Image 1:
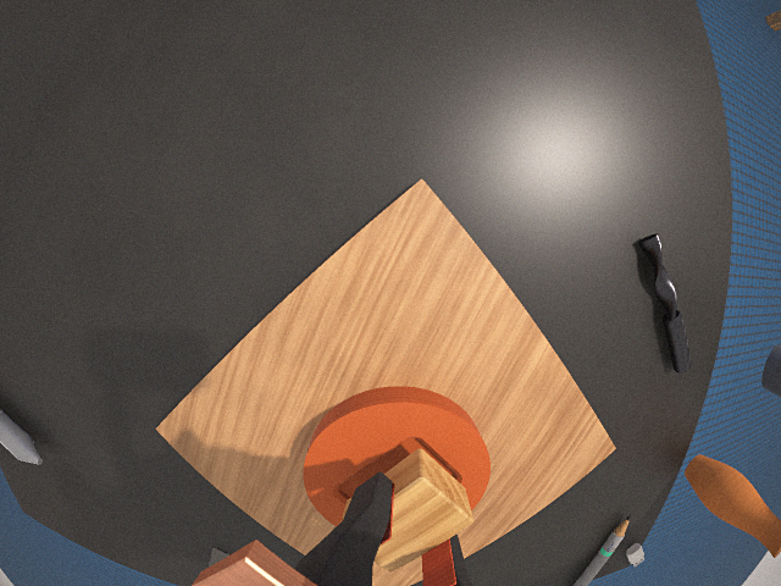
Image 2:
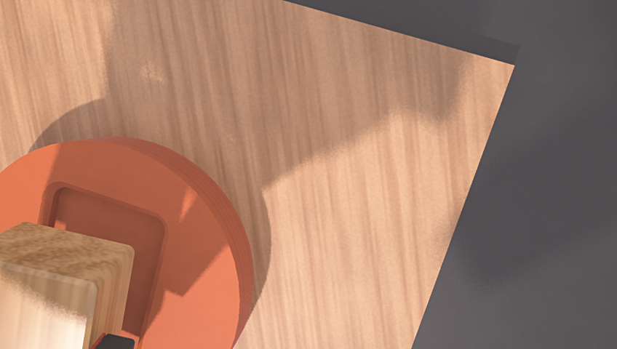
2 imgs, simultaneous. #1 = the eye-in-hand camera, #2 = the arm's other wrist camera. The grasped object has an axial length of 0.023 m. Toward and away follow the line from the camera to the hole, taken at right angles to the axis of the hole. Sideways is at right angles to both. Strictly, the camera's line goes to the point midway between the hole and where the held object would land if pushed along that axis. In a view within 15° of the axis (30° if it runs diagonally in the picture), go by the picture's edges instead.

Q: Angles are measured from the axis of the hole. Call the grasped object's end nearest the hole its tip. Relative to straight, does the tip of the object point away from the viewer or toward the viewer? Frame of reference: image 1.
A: away
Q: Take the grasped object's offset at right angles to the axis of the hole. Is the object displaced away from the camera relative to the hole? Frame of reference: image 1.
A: No
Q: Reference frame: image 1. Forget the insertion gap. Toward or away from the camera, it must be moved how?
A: Away from the camera
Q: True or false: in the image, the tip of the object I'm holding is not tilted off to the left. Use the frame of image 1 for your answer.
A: True
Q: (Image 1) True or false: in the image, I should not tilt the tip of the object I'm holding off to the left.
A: False
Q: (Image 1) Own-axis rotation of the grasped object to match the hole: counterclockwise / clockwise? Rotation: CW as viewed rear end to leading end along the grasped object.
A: Clockwise
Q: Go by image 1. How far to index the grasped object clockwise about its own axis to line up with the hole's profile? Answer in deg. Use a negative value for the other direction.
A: 2
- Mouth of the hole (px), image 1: (397, 488)
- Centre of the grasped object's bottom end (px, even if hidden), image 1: (405, 496)
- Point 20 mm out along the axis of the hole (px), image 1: (399, 519)
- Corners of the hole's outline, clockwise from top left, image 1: (333, 491), (414, 437), (461, 480), (383, 528)
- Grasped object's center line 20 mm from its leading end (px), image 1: (405, 525)
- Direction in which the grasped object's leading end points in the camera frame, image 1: [0.04, -0.05, 1.00]
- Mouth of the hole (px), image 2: (90, 280)
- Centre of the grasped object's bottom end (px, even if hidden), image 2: (68, 306)
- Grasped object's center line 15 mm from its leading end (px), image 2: (36, 336)
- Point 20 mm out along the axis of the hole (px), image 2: (42, 310)
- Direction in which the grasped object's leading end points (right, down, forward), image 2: [0.01, -0.21, 0.98]
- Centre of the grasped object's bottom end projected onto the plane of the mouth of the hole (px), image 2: (88, 292)
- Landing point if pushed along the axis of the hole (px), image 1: (404, 483)
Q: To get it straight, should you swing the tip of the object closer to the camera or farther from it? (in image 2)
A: closer
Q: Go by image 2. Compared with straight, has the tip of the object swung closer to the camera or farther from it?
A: farther
